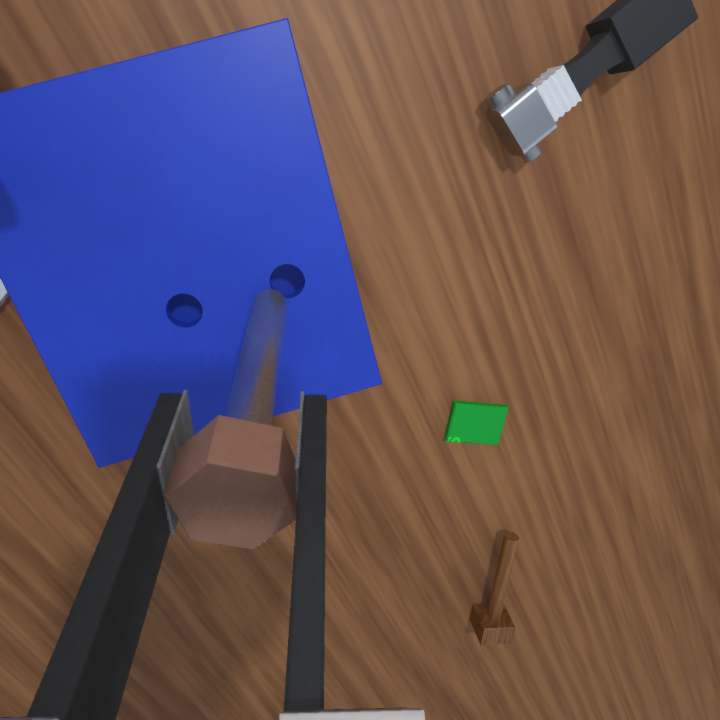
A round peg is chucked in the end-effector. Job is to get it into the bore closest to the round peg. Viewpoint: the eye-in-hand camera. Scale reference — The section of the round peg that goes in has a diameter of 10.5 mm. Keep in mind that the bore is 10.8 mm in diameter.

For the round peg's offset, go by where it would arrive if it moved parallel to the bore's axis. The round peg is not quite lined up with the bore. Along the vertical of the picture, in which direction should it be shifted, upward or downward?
Upward
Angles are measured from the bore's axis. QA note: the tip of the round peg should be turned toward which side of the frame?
Left
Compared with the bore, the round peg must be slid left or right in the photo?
Right
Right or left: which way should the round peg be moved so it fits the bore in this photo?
right
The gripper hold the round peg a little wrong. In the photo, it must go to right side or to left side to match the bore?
Right side
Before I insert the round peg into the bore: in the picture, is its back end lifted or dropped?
Dropped
